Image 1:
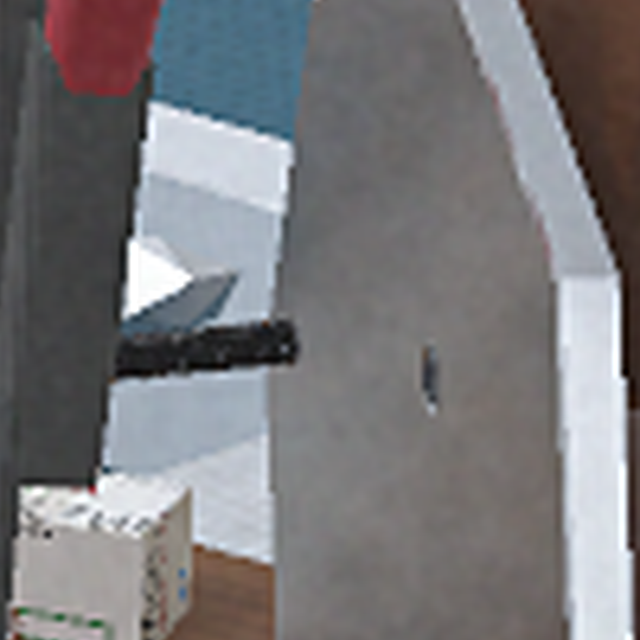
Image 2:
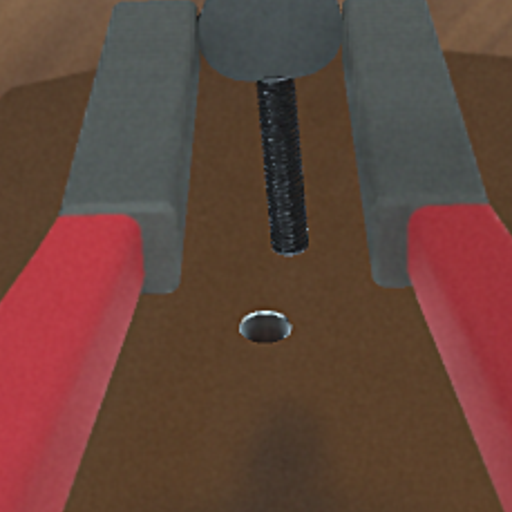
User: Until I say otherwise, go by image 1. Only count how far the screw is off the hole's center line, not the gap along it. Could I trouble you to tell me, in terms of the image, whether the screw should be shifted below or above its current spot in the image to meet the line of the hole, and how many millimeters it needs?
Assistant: Below, 3.3 mm

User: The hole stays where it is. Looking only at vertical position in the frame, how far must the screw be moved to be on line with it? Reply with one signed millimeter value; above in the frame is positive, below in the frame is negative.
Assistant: -3.3 mm

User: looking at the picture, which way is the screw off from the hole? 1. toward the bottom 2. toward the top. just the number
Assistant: 2

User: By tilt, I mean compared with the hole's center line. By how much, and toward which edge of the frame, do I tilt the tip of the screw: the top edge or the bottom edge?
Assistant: 4° toward the bottom edge

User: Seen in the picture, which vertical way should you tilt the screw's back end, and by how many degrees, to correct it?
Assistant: Up, 4°

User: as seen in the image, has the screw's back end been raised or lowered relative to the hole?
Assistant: it's been lowered.

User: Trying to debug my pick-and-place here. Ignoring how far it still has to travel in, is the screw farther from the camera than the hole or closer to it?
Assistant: Farther

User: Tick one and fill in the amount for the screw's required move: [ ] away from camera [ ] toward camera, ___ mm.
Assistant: Toward camera, 1.2 mm

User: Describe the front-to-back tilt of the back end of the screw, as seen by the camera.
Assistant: Leaning toward the camera
